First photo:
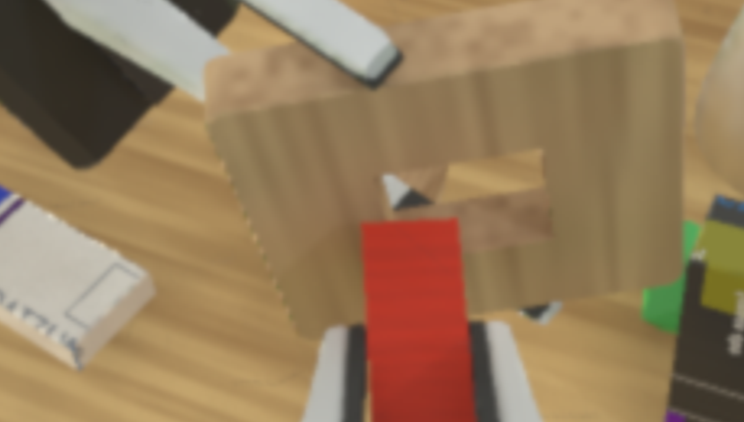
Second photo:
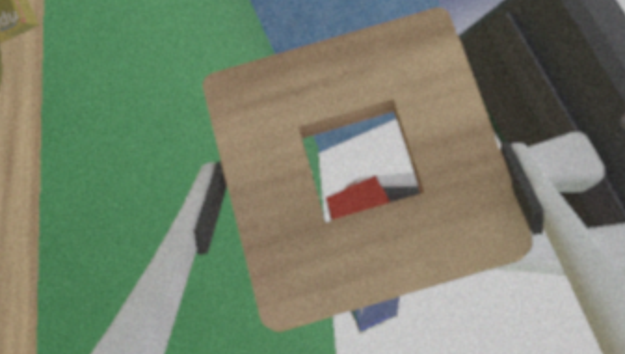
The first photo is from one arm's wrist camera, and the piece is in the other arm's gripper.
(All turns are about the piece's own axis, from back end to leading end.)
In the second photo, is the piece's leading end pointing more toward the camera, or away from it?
Away

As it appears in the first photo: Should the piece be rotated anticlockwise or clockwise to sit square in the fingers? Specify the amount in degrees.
Anticlockwise, 13 deg

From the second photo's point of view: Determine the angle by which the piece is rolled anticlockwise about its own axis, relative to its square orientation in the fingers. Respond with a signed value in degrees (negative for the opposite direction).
13

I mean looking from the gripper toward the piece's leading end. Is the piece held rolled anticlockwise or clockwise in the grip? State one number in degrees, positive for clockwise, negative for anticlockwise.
-13
